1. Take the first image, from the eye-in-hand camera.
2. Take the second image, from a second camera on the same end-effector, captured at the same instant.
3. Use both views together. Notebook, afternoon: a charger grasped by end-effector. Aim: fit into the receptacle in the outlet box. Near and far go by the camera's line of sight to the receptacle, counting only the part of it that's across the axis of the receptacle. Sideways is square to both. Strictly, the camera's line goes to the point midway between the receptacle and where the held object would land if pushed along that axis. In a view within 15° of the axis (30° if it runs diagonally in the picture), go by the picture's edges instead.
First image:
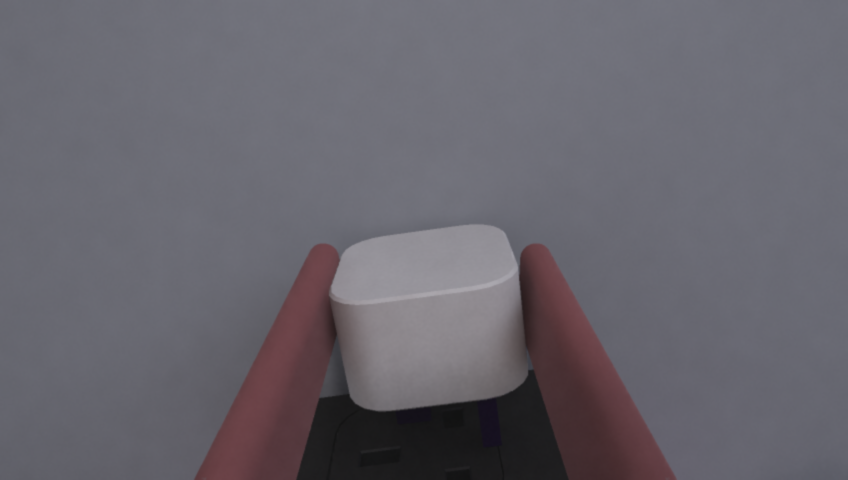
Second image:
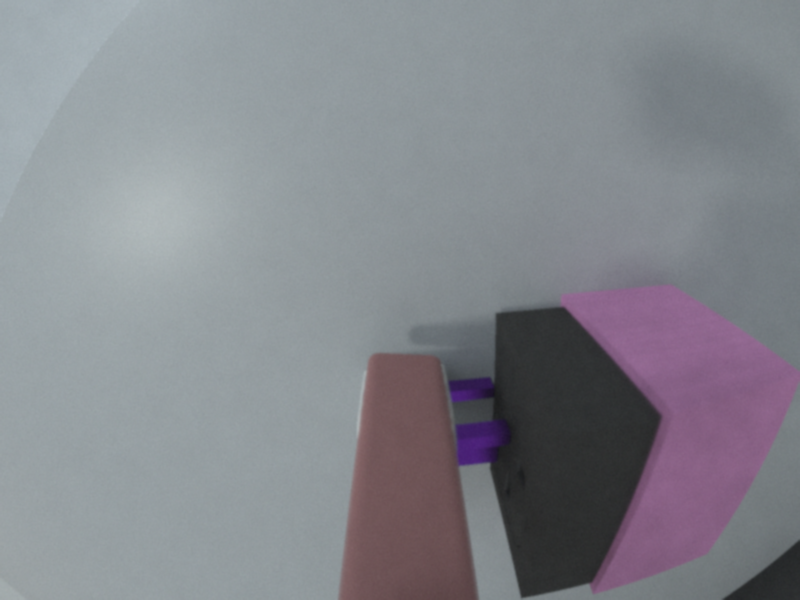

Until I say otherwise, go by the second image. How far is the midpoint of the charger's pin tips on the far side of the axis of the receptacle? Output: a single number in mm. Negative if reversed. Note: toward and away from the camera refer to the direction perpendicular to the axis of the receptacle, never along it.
1
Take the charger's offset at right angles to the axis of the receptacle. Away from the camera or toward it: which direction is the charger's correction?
Toward the camera.
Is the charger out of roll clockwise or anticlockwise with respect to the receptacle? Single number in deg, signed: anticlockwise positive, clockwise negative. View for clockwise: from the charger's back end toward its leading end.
-1
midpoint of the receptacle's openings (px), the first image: [413, 452]
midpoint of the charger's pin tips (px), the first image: [446, 415]
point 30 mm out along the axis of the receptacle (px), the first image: [391, 332]
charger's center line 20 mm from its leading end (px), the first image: [434, 340]
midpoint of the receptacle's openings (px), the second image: [509, 470]
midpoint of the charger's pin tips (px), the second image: [499, 431]
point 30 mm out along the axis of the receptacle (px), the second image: [410, 480]
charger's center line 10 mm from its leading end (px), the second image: [467, 435]
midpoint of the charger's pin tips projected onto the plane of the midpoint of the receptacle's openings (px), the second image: [504, 430]
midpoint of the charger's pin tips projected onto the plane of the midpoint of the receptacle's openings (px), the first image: [447, 421]
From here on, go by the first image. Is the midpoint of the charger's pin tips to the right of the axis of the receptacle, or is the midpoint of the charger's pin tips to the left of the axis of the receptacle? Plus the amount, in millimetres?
9 mm right
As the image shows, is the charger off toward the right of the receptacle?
Yes
